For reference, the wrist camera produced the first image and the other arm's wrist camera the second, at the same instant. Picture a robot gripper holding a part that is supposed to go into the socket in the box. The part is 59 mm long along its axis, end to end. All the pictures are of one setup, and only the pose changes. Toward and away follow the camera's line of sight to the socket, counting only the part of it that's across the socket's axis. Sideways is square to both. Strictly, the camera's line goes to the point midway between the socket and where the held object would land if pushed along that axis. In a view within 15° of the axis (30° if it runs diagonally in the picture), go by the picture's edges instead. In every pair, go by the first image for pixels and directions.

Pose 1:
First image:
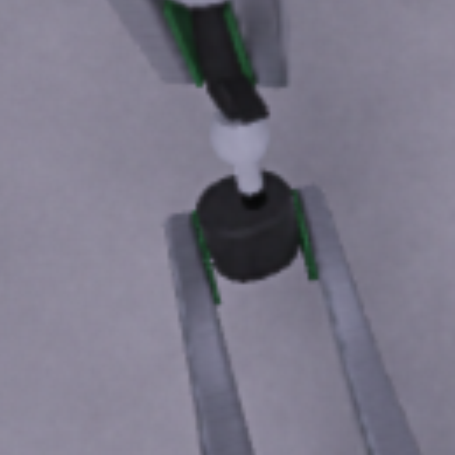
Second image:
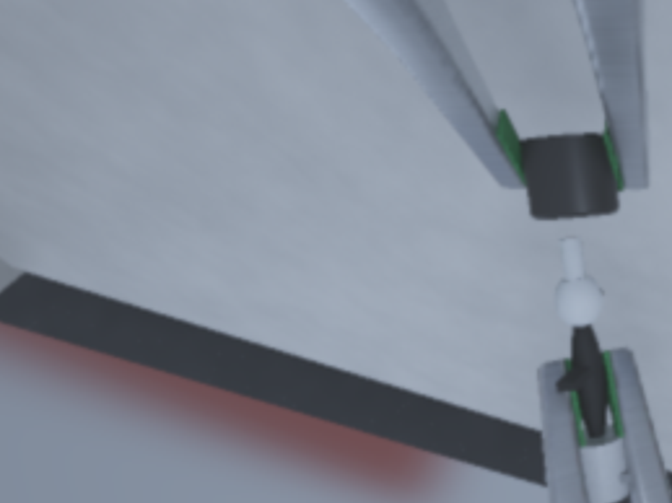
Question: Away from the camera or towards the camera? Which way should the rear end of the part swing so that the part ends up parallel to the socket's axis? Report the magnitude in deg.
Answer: 0 degrees

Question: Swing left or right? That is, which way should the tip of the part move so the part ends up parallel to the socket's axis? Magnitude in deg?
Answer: 0 degrees
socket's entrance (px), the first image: (253, 199)
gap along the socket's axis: 4.3 mm

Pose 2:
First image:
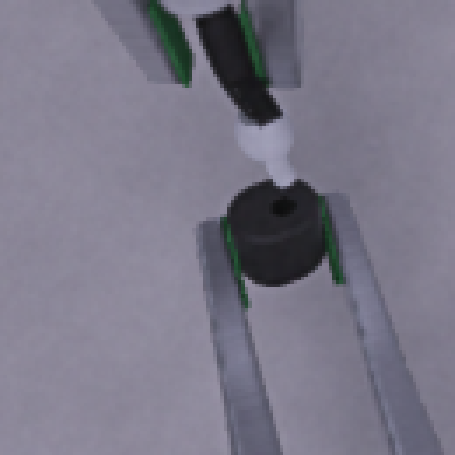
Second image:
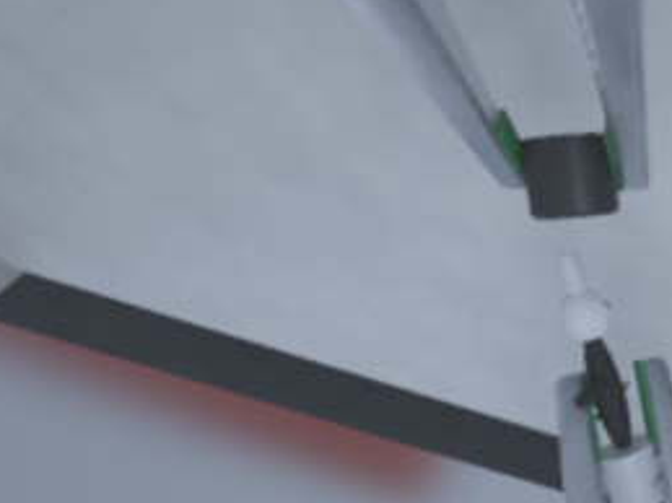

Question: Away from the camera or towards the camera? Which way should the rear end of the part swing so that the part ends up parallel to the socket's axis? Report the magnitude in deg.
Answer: 2 degrees away

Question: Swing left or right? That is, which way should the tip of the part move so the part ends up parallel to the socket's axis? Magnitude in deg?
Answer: 9 degrees left
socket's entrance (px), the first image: (283, 205)
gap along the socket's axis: 7.9 mm

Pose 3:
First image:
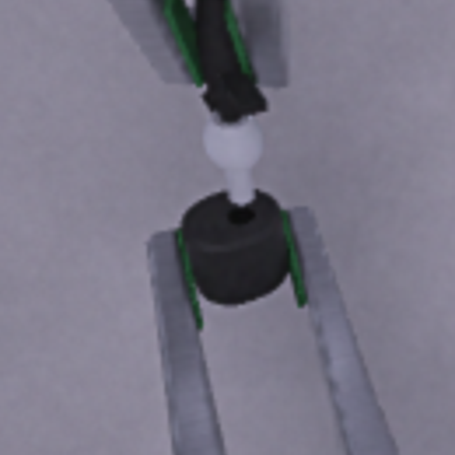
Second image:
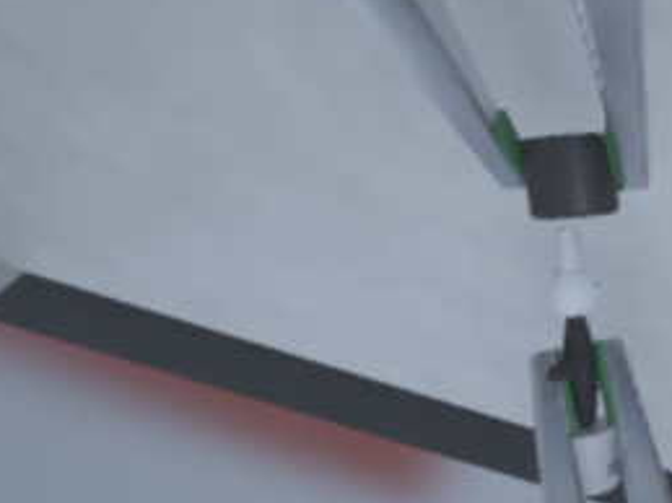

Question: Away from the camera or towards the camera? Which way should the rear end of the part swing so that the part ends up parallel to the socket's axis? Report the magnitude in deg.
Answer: 1 degree away

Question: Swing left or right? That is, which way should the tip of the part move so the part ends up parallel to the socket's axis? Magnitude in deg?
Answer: 2 degrees right
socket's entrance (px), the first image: (240, 215)
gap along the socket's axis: 2.5 mm

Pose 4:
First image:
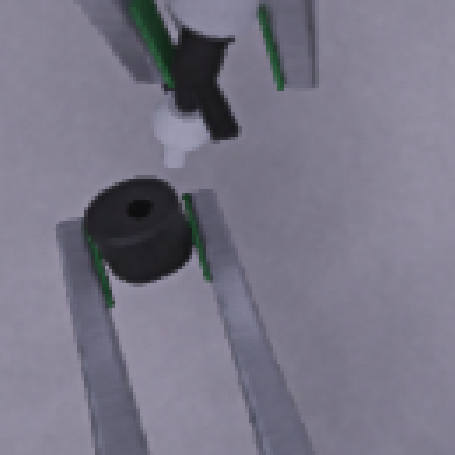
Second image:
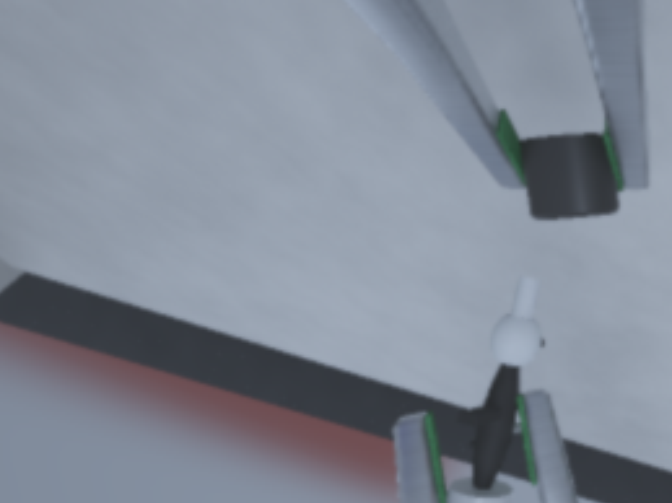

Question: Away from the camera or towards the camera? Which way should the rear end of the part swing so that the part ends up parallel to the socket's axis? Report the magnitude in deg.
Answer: 16 degrees away

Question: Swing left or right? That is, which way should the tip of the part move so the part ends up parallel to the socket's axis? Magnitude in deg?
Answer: 16 degrees right
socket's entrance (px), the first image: (140, 207)
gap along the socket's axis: 11.9 mm

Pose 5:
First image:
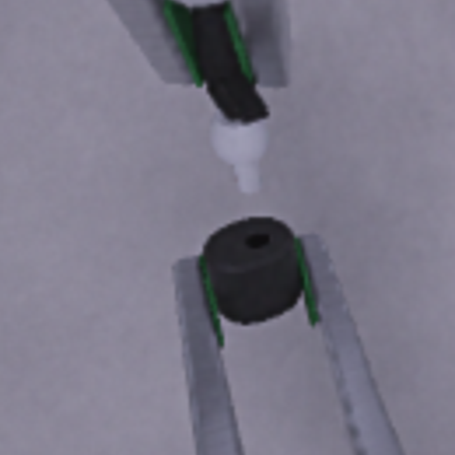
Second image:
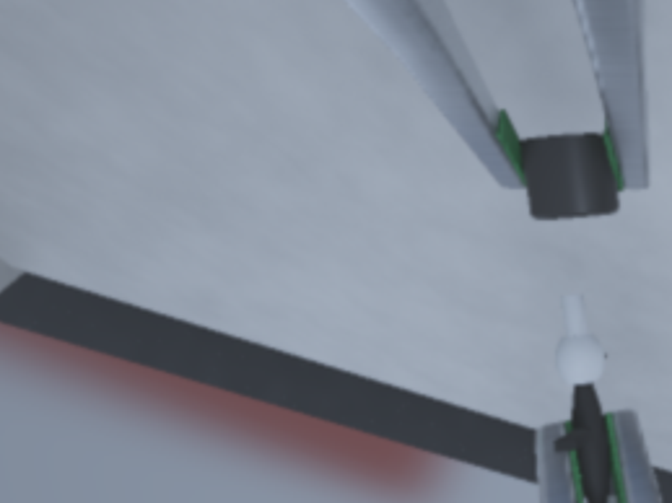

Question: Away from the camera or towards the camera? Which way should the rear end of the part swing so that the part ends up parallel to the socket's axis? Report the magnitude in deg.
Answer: 12 degrees away
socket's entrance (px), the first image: (257, 239)
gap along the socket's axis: 16.0 mm

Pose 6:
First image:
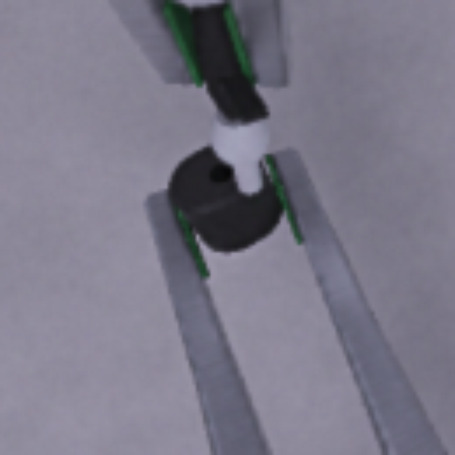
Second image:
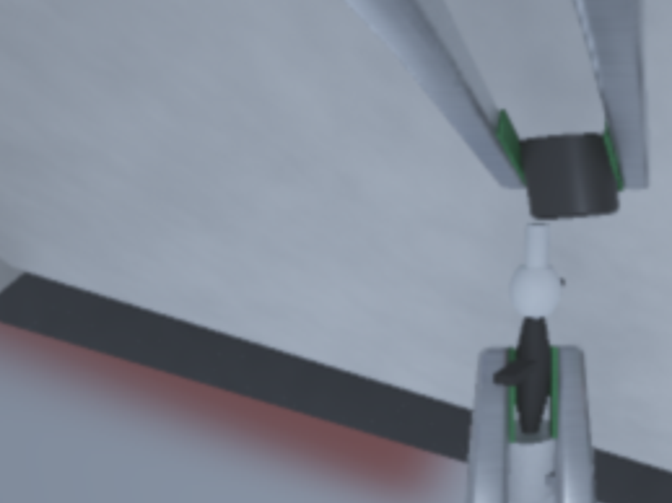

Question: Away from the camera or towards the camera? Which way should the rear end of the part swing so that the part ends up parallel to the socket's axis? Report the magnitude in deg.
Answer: 0 degrees

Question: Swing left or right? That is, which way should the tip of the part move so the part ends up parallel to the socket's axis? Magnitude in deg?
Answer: 11 degrees right
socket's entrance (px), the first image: (221, 171)
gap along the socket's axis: 0.6 mm
